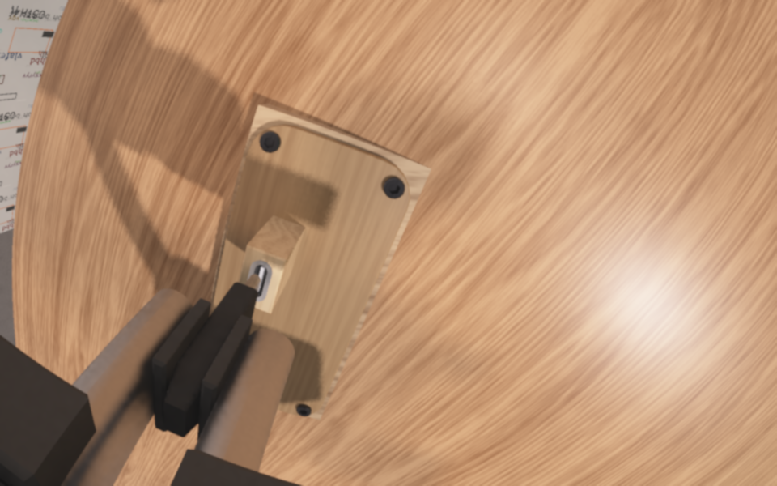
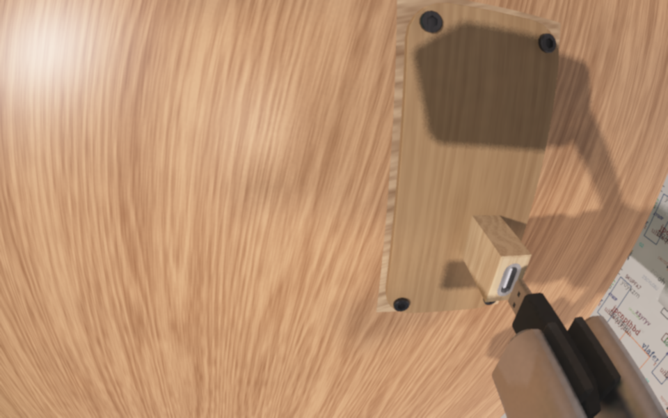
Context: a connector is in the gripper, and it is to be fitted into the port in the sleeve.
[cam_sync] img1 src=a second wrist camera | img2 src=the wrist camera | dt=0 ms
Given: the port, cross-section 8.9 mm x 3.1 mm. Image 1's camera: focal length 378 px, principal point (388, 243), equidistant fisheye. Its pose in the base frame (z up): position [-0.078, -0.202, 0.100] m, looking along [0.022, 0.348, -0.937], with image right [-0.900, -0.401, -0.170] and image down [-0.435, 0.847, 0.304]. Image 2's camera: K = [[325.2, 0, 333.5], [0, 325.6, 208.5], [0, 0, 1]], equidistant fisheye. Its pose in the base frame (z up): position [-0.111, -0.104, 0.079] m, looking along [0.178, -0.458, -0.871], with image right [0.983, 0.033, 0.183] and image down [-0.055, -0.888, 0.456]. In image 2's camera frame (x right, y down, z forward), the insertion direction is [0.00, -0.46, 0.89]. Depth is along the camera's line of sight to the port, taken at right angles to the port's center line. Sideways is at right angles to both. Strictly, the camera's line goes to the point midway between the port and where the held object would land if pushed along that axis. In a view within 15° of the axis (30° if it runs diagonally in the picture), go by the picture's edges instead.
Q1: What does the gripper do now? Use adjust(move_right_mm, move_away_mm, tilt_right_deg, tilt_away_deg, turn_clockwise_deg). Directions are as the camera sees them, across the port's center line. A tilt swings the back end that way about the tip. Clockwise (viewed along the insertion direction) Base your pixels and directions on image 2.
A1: adjust(0.0, -0.1, 0, 0, 0)
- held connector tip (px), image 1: (252, 289)
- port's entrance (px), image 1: (258, 281)
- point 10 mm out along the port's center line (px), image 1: (244, 303)
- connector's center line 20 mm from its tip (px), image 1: (219, 343)
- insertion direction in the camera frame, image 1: [0.00, -0.37, 0.93]
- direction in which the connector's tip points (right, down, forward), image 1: [0.00, -0.37, 0.93]
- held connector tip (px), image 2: (515, 290)
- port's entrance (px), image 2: (509, 280)
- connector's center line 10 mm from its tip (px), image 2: (531, 317)
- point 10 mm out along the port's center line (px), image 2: (524, 306)
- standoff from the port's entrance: 4.1 mm
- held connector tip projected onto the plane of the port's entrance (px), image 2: (509, 280)
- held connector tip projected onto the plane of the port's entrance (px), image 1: (258, 280)
